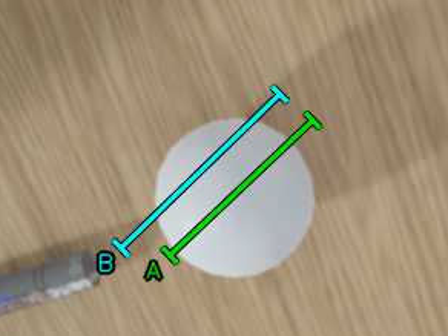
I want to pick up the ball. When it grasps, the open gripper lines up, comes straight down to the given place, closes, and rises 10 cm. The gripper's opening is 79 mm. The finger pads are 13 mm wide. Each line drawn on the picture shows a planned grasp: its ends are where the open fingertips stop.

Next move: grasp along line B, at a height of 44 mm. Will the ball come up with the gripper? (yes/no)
no
